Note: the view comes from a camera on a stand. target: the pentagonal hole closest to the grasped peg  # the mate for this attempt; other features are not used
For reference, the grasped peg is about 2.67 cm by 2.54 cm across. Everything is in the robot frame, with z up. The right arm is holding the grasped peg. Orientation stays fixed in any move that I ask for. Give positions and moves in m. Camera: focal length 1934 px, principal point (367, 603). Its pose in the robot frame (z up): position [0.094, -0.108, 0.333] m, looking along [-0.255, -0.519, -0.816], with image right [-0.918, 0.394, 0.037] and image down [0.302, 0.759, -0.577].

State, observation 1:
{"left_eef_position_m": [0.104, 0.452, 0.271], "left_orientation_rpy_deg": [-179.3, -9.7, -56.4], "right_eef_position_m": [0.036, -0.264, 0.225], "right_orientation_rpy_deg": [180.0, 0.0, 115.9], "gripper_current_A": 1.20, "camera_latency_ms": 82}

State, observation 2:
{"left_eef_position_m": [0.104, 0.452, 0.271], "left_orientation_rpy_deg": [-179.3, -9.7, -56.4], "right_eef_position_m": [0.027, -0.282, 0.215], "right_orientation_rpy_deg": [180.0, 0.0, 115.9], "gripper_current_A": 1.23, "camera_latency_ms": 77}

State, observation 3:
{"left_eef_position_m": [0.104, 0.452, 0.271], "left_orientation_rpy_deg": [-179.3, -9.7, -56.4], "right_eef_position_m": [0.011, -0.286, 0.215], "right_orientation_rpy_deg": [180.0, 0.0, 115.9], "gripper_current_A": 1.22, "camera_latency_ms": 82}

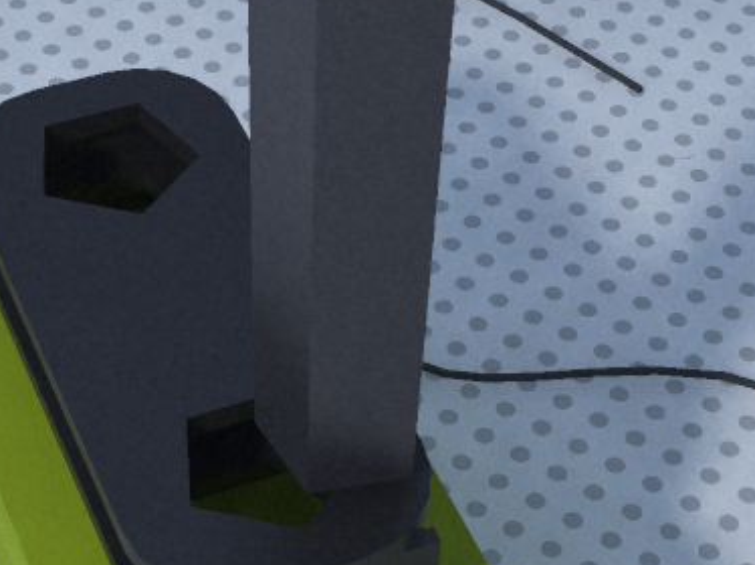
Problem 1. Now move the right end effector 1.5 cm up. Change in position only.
[0.000, 0.000, 0.015]
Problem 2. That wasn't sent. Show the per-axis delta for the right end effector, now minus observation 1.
[-0.025, -0.022, -0.010]
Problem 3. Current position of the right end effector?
[0.011, -0.286, 0.215]
